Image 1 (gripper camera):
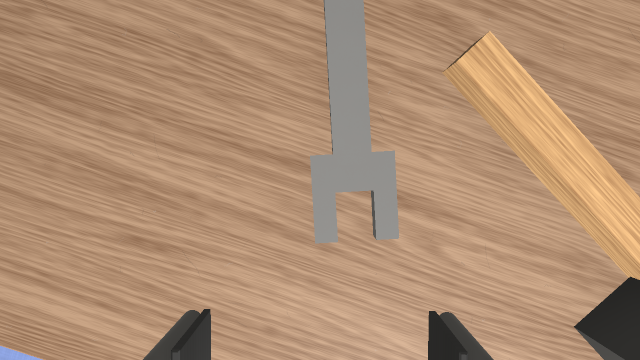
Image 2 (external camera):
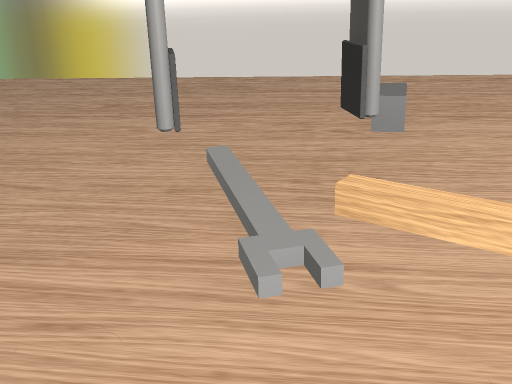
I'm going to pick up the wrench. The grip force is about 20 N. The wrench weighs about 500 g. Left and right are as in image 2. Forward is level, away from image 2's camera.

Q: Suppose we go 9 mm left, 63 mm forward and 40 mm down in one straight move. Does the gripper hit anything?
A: No
